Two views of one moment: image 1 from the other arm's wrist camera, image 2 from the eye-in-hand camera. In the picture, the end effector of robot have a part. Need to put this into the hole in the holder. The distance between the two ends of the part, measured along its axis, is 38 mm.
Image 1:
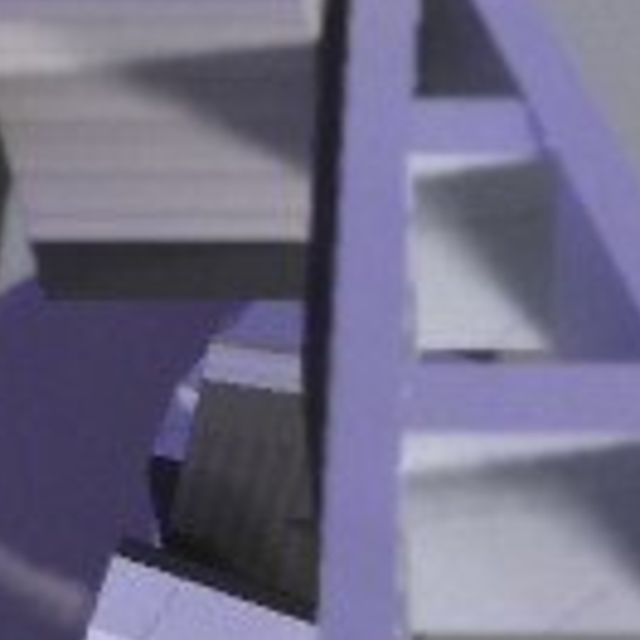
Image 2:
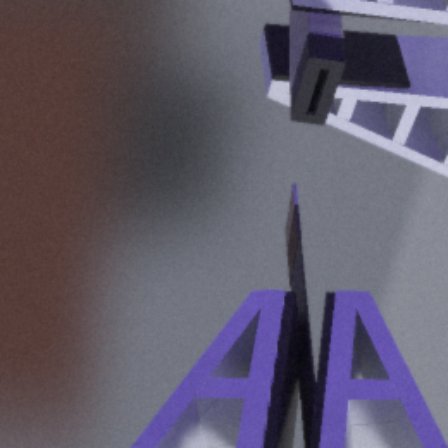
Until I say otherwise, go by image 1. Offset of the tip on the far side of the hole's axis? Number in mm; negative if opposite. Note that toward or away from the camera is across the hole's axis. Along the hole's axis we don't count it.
2.6
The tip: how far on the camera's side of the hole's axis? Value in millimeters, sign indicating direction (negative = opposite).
-2.6
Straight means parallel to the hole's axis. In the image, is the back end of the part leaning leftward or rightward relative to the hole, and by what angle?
Leftward, 10°
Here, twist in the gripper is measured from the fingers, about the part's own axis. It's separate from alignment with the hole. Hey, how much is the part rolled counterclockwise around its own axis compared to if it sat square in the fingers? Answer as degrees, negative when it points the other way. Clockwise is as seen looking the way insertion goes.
-11
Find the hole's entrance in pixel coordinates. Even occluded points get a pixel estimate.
(197, 241)
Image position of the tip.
(293, 351)
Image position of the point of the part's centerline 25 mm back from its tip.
(237, 547)
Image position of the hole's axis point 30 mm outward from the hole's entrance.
(244, 506)
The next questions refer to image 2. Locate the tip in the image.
(290, 207)
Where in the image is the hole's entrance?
(317, 92)
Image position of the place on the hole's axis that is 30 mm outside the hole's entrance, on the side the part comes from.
(323, 268)
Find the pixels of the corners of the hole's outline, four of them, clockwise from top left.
(320, 70), (327, 71), (313, 113), (307, 112)
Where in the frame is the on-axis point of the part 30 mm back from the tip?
(308, 396)
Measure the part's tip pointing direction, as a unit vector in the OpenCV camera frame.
[-0.16, -0.59, 0.79]
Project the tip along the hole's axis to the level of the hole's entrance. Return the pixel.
(289, 103)
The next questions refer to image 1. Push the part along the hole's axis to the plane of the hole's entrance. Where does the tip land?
(269, 169)
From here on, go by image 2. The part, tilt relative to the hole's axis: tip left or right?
left
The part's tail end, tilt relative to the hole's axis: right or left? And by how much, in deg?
right, 3 deg
